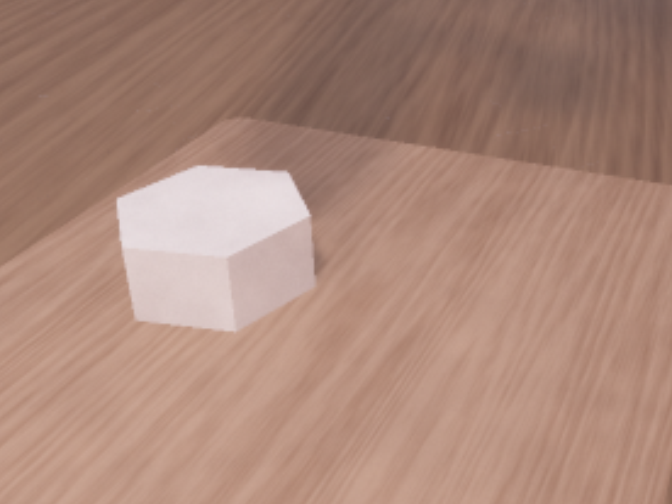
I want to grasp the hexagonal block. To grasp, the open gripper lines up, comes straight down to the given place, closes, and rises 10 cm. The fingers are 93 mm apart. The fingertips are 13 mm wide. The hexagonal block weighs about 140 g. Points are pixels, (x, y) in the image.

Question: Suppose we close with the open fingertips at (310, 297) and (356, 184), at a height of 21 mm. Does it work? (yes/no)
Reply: no
